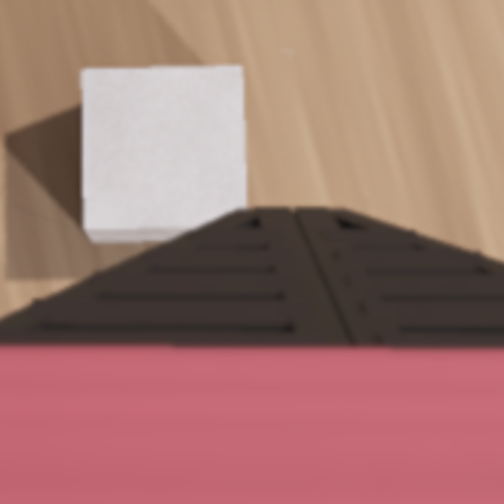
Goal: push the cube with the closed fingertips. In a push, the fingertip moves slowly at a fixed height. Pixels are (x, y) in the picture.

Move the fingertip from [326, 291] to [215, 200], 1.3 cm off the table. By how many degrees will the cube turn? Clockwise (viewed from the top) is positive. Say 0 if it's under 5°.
0
